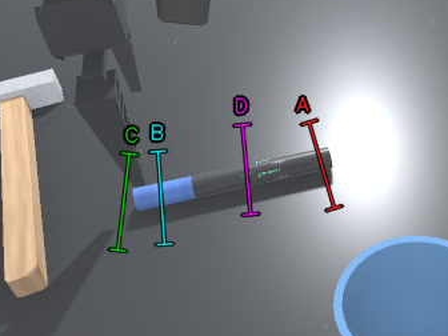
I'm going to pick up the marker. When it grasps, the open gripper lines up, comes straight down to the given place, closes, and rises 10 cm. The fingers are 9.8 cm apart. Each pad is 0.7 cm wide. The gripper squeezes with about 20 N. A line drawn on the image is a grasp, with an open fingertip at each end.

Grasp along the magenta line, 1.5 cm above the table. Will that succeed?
No.
